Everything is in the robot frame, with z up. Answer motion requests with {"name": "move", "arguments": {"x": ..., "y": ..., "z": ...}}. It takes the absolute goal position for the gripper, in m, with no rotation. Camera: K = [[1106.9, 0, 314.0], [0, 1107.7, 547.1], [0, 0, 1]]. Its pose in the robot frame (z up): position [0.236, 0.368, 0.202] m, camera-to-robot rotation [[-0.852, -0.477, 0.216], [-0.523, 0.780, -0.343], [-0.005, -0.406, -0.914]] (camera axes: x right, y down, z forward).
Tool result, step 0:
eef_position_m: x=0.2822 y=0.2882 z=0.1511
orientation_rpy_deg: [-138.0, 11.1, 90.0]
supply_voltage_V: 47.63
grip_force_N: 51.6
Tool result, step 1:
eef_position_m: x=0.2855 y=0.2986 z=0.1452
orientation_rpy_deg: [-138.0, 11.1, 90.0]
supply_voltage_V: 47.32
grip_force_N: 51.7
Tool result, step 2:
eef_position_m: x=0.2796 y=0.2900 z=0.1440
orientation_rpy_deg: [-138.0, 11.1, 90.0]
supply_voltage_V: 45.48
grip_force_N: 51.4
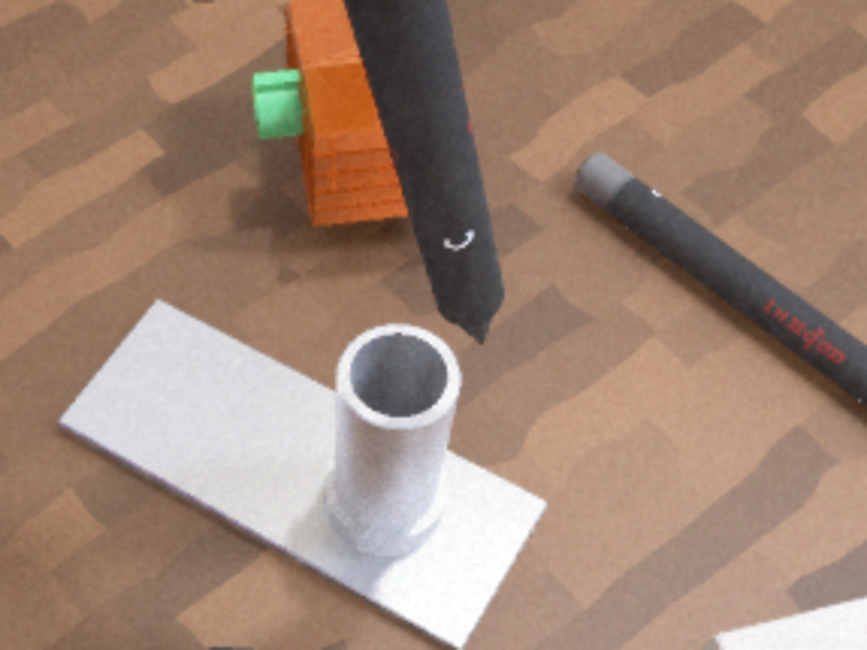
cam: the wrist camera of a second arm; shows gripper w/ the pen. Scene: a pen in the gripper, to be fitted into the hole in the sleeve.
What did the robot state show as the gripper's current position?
x=0.2796 y=0.2900 z=0.1440

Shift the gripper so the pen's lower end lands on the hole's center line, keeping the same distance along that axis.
{"name": "move", "arguments": {"x": 0.2908, "y": 0.2934, "z": 0.1440}}

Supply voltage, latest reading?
45.48 V
